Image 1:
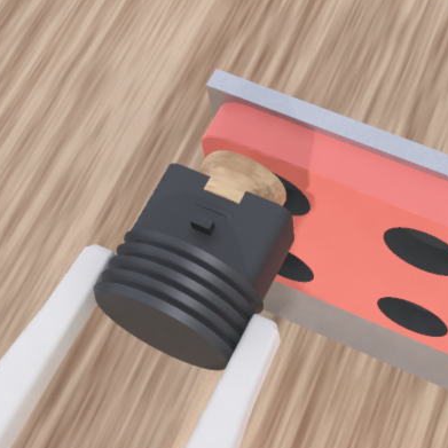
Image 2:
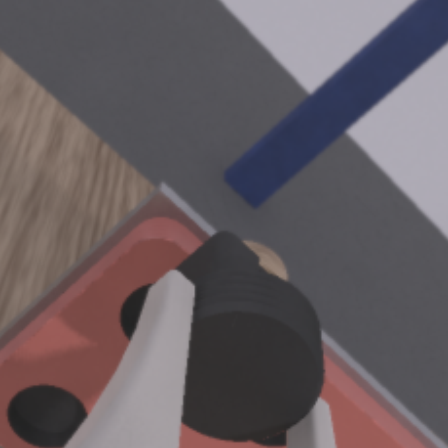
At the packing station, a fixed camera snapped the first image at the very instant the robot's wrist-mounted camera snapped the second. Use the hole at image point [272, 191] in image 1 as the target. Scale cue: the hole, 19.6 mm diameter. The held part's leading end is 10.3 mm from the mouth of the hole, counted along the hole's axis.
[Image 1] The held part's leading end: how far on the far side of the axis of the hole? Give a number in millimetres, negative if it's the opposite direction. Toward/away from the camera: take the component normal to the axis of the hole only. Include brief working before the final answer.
Image 1: tip at (246, 176), hole at (272, 191)
Image 2: tip at (243, 278), hole at (162, 320)
Let g be the gap along the axis, d the offset away from image 1's camera, and s the offset to the right in image 1
s ≈ -6.4 mm
In image 1 it looks -0.2 mm out along the axis: 0.92 g + 0.4 d + 0.01 s = -0.2
In image 2 it looks 15.0 mm across the axis (right is positive): -0.78 d + 0.62 s = 15.0
Solving: g = 10.4 mm, d = -24.3 mm
Final answer: -24.3

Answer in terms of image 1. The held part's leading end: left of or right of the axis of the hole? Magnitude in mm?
Left, 6.4 mm

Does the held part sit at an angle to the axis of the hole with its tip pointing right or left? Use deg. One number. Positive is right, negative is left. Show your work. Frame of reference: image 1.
Tip at (246, 176)
30 mm back along its center line: (177, 303)
If it were straight, that would be at (177, 303)
The difference has a component of 0.0 px right
At about 5.24 px/mm, that's 0.0 / 5.24 = 0.0 mm
Its tail end leans asin(0.0 / 30) = 0° that way
Final answer: 0
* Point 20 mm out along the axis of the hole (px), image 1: (233, 264)
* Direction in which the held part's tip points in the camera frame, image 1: [0.42, -0.78, 0.46]
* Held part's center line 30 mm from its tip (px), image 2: (240, 359)
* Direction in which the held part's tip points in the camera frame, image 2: [-0.02, -0.52, 0.85]
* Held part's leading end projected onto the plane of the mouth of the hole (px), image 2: (244, 255)
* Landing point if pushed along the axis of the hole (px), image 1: (268, 137)
